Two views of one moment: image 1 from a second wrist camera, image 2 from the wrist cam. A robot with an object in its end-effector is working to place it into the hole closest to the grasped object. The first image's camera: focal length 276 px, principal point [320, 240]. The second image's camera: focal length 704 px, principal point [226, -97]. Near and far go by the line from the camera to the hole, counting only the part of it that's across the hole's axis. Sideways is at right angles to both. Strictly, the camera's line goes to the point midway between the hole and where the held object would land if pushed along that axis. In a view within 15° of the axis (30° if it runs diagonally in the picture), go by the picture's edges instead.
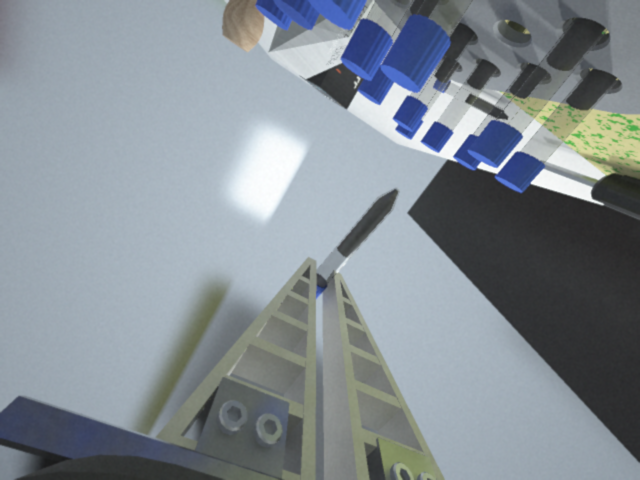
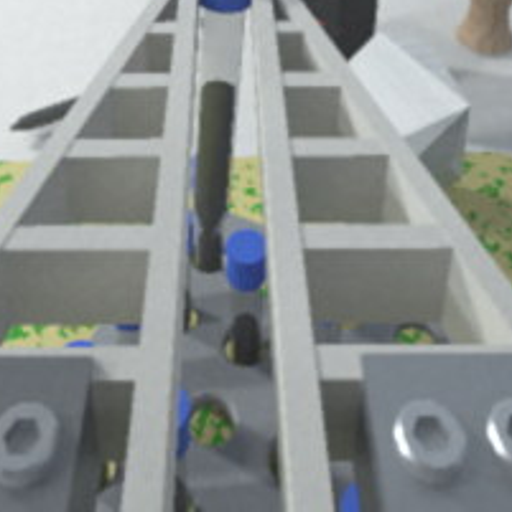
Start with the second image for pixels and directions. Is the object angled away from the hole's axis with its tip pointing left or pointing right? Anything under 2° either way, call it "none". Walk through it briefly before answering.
Tip at [208, 236]
50 mm back along its center line: [221, 40]
If it were straight, that would be at [204, 53]
The difference has a component of 17.6 px right
At about 5.0 px/mm, that's 17.6 / 5.0 = 3.5 mm
Its tail end leans asin(3.5 / 50) = 4° that way, so its tip points left
Answer: left
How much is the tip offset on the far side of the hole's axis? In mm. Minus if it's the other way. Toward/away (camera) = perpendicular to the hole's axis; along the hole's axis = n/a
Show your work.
The second image: tip at [208, 236], hole at [211, 419]
The first image: tip at [398, 188], hole at [511, 34]
Let g be the gap along the axis, d the offset away from the second image's camera, and s the offset to the right in the second image
s ≈ 0.0 mm
In the second image it looks 33.4 mm out along the axis: 0.5 g + 0.87 d = 33.4
In the first image it looks 57.0 mm out along the axis: 0.91 g + 0.4 d - 0.13 s = 57.0
Solving: g = 61.2 mm, d = 3.2 mm
Answer: 3.2
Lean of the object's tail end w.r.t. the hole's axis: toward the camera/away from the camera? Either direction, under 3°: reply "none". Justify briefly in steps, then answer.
If it were straight, the object would be seen about 41° from end-on
It's seen about 46° from end-on
Its tail end leans 46 - 41 = 5° away from the camera, so its tip points toward the camera
Answer: away
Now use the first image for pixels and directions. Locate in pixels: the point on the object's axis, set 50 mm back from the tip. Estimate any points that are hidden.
[329, 268]
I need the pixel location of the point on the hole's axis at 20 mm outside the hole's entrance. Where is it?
[470, 92]
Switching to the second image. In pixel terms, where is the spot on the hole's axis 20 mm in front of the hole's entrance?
[210, 369]
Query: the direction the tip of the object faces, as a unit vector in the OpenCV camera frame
[-0.06, 0.95, 0.31]
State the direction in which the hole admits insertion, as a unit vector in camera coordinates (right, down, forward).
[0.00, 0.92, 0.40]
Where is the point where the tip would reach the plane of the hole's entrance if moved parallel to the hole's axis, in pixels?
[211, 407]
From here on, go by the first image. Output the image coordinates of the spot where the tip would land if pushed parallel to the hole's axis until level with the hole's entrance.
[506, 37]
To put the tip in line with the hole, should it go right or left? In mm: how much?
right, 0.9 mm
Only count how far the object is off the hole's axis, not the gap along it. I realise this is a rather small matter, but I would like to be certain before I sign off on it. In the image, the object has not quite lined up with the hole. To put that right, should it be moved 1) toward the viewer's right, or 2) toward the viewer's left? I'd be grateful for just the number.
1
